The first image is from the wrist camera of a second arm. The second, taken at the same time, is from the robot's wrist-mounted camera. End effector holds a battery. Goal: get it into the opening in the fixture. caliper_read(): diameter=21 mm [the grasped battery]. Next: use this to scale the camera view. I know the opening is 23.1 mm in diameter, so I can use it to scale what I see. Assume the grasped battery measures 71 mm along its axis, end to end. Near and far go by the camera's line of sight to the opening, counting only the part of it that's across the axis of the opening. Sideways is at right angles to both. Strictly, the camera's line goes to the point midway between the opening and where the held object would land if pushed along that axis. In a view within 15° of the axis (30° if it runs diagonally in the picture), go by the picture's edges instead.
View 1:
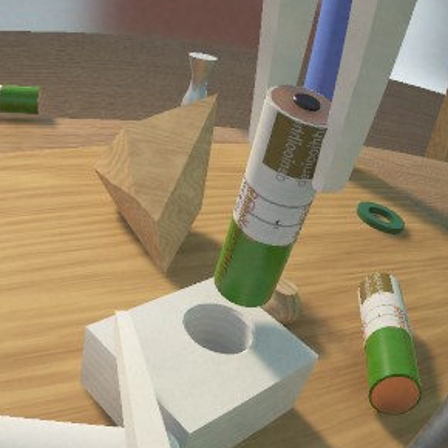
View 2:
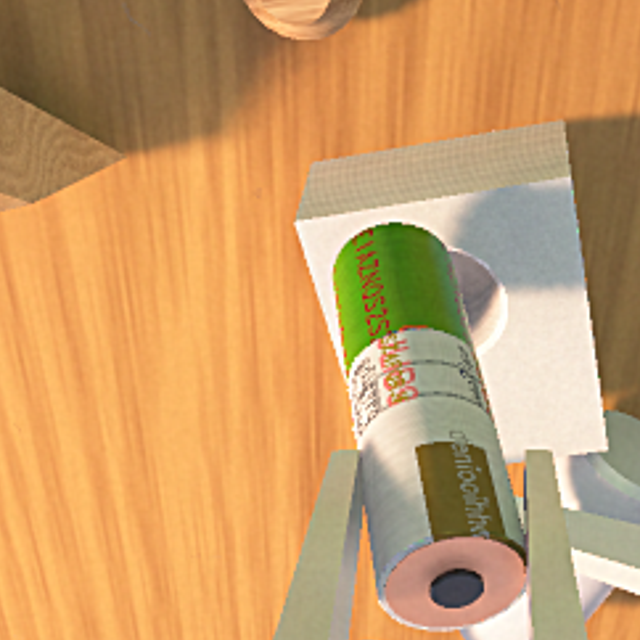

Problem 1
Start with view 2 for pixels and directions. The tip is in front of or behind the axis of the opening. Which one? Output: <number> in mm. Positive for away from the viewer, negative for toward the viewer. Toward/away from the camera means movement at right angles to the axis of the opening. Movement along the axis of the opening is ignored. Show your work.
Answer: View 2: tip at (393, 274), opening at (440, 308)
View 1: tip at (243, 284), opening at (220, 327)
Let g be the gap along the axis, d the offset away from view 2's camera, and s the offset to the right in view 2
s ≈ -9.1 mm
In view 2 it looks -5.2 mm out along the axis: 0.51 g + 0.86 d + 0.04 s = -5.2
In view 1 it looks 16.4 mm out along the axis: 0.79 g - 0.38 d - 0.48 s = 16.4
Solving: g = 9.7 mm, d = -11.4 mm
Final answer: -11.4
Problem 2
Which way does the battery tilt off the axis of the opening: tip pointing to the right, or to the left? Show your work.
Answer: Tip at (393, 274)
50 mm back along its center line: (434, 478)
If it were straight, that would be at (369, 449)
The difference has a component of 67.8 px to the right
At about 7.07 px/mm, that's 67.8 / 7.07 = 9.6 mm
Its tail end leans asin(9.6 / 50) = 11° that way, so its tip points to the left
Final answer: left
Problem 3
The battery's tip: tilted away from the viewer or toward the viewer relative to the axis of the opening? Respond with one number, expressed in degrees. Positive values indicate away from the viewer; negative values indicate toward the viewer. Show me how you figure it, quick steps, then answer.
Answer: Tip at (393, 274)
50 mm back along its center line: (434, 478)
If it were straight, that would be at (369, 449)
The difference has a component of 26.7 px away from the viewer
At about 5.52 px/mm, that's 26.7 / 5.52 = 4.8 mm
Its tail end leans asin(4.8 / 50) = 6° that way, so its tip points toward the viewer
Final answer: -6
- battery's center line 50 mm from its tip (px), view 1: (286, 165)
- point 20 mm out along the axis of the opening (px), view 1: (235, 278)
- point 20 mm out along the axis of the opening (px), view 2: (436, 367)
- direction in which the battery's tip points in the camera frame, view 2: [-0.19, -0.74, 0.64]
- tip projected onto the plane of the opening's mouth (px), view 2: (396, 247)
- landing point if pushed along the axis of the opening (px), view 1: (236, 306)
